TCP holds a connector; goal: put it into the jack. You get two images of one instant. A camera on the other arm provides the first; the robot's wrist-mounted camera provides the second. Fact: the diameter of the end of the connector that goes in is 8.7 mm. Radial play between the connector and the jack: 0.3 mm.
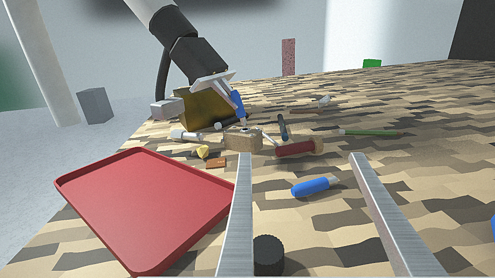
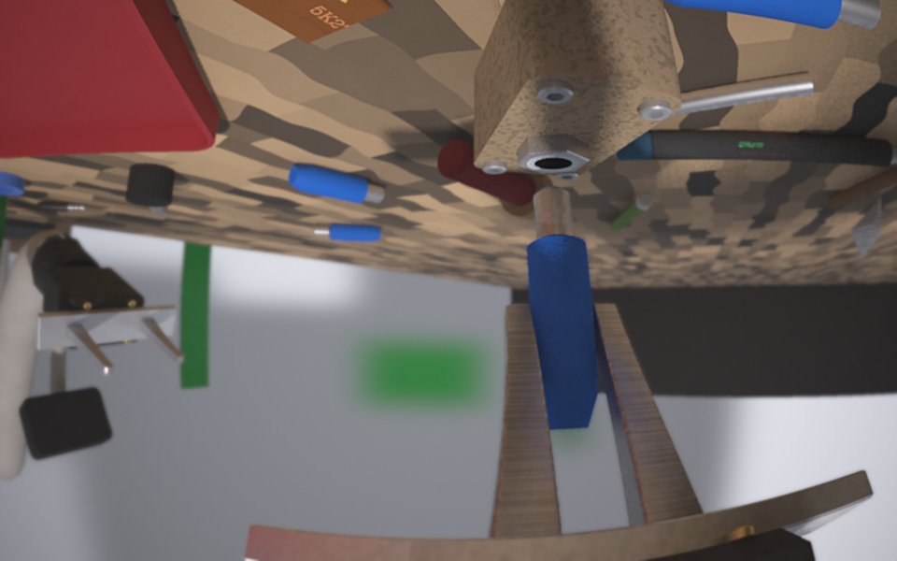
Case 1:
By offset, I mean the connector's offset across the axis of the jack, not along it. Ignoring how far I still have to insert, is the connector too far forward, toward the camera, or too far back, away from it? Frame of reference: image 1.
It's too far forward.
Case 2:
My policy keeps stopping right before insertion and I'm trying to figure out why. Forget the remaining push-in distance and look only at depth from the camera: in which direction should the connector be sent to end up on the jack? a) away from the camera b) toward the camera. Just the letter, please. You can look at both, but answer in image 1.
a
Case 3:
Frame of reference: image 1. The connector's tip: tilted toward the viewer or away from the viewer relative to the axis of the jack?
Toward
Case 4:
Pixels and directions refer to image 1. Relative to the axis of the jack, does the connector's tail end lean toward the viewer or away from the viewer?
Away
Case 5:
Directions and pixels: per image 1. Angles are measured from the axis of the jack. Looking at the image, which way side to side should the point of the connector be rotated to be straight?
Left
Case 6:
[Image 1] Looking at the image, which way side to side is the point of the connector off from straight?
Right
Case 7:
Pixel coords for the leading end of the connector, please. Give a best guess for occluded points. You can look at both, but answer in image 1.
(244, 125)
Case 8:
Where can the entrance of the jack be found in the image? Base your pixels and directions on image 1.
(245, 129)
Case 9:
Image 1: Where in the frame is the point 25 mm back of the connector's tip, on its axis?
(239, 109)
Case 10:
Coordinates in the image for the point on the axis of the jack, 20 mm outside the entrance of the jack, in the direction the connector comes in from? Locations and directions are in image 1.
(244, 116)
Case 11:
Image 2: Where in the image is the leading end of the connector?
(551, 192)
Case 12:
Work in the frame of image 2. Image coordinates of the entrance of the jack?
(553, 163)
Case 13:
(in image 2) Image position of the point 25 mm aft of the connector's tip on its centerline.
(560, 294)
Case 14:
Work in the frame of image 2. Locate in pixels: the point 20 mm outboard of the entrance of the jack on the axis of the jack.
(555, 246)
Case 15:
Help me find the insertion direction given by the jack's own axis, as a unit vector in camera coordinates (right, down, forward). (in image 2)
[0.02, -1.00, 0.07]
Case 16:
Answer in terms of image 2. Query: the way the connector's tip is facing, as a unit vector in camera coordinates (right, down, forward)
[0.00, -0.95, 0.31]
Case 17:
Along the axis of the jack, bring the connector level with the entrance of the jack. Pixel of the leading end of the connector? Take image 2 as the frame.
(550, 163)
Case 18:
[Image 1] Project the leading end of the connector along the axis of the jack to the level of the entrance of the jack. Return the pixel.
(245, 129)
